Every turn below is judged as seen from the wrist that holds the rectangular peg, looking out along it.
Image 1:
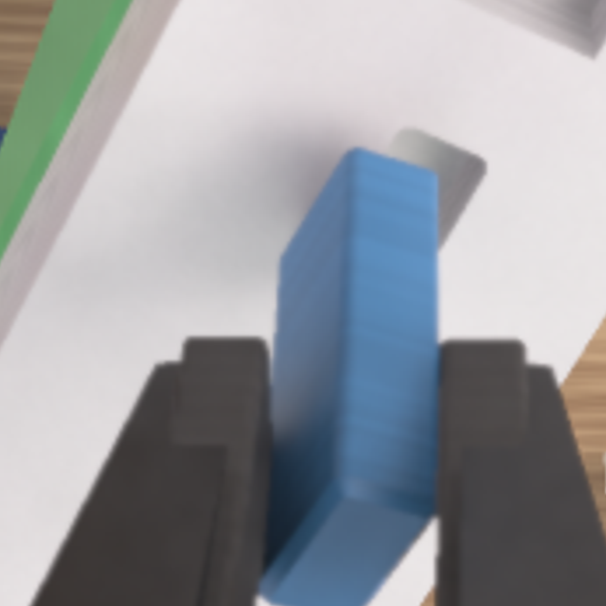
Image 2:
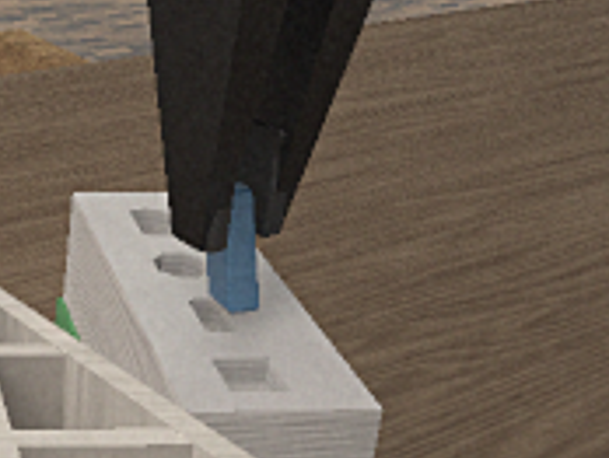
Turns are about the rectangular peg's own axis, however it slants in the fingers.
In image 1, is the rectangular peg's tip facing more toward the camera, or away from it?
away

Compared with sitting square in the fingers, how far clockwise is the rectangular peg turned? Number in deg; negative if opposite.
26
